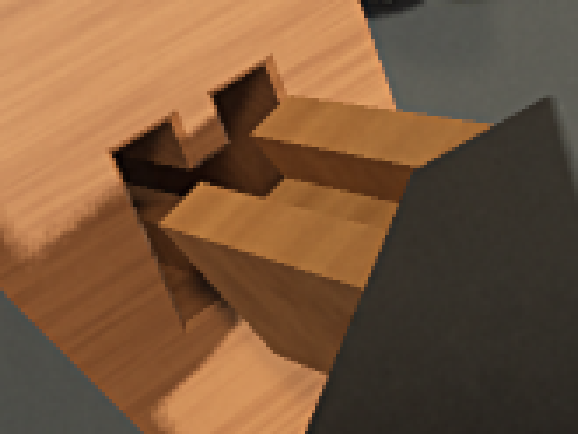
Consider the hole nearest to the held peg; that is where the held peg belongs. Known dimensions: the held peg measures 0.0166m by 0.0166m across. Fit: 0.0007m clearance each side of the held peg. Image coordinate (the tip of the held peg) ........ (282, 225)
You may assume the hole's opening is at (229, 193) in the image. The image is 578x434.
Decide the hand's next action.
Swing the held peg's tail end 10° away from the camera, pivoting on its leading end. Turn it 16° clockwise, as seen from its tail end. Shift the held peg 0.0018 m up in the image. Then guide it straight in.

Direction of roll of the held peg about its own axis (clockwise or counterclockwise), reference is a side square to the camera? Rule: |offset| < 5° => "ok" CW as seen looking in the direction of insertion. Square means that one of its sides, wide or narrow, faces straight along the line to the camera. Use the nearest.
clockwise
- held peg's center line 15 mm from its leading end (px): (363, 247)
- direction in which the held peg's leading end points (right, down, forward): [-0.60, -0.15, 0.79]
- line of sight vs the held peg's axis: 27°
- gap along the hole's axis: 0.0086 m
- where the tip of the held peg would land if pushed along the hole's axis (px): (227, 212)
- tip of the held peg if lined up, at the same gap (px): (284, 205)
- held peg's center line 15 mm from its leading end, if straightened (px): (388, 250)
